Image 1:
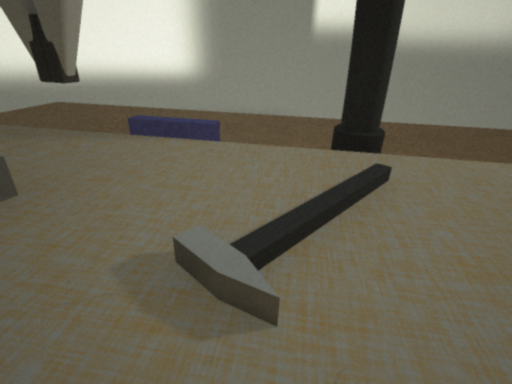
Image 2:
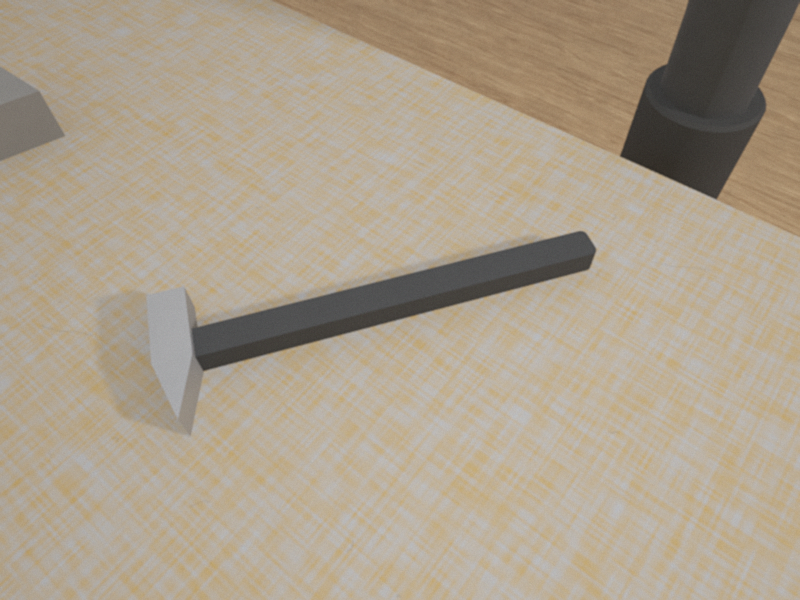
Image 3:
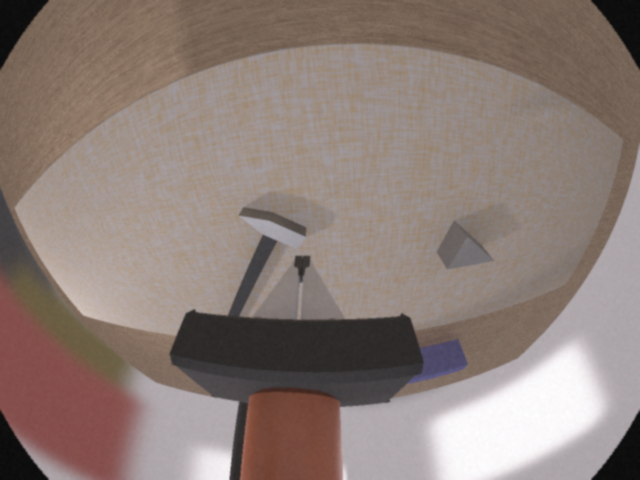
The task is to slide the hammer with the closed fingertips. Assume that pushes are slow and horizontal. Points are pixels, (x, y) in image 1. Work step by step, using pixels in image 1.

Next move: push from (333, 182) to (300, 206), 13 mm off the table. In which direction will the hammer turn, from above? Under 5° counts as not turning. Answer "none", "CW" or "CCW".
Center of mass: (242, 252)
The line of the push goes through the center of mass.
That leaves almost no lever to turn it.
Answer: none
